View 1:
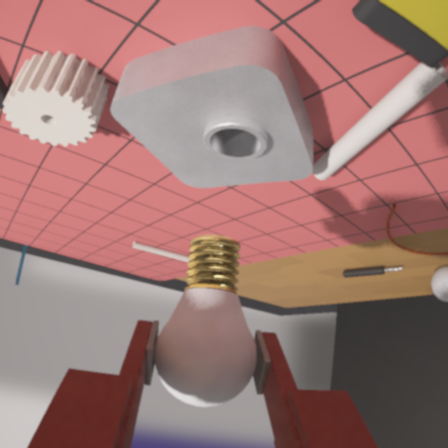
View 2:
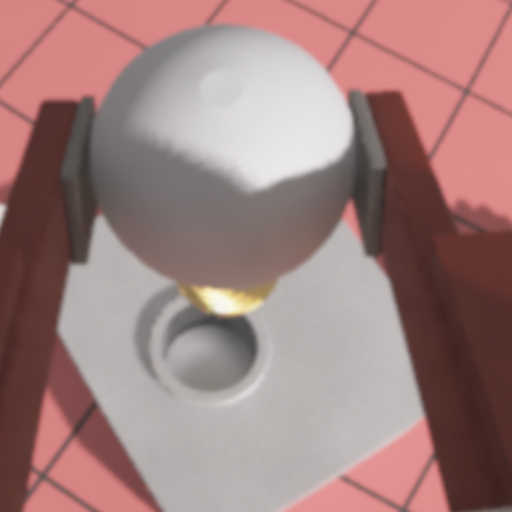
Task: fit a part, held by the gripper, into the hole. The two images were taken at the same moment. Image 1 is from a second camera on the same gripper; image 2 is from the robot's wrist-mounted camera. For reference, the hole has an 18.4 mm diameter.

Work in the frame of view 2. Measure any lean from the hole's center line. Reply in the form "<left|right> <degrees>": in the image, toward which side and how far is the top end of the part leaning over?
left 2

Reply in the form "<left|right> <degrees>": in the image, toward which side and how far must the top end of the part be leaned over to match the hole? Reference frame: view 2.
right 2

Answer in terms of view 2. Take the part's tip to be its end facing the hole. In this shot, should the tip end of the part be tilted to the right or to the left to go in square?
It should be tilted to the left.

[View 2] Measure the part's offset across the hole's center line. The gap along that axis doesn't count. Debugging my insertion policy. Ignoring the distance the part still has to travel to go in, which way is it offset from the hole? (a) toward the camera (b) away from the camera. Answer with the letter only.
b

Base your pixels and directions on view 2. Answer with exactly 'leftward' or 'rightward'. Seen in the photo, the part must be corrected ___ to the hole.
leftward

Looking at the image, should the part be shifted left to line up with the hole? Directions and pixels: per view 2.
Yes

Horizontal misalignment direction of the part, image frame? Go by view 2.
right
